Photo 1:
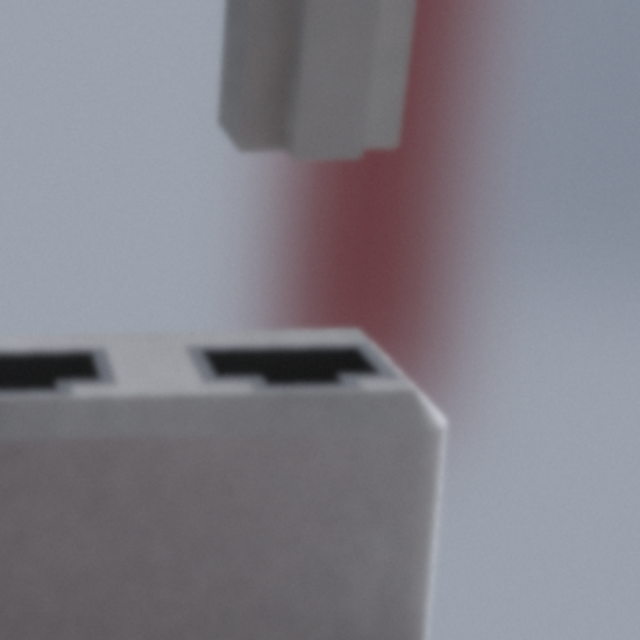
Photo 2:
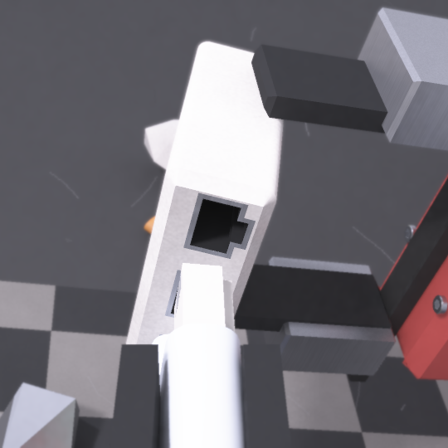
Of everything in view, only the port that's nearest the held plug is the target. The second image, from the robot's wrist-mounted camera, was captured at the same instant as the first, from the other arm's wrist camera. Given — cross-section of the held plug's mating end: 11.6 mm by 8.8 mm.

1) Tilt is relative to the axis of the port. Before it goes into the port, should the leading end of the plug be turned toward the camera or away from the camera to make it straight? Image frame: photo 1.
toward
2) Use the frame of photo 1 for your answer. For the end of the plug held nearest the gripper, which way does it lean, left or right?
right
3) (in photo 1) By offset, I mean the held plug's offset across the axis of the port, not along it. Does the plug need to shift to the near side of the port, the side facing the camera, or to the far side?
near
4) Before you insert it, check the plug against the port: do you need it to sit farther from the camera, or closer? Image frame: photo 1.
Closer
